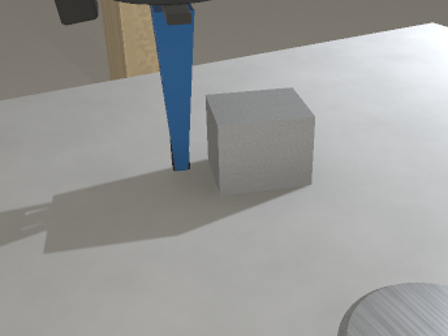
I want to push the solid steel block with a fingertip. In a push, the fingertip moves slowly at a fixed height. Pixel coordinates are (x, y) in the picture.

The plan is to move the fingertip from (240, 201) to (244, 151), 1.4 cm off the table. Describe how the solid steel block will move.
It slides, and turns clockwise by about 30° (seen from above).
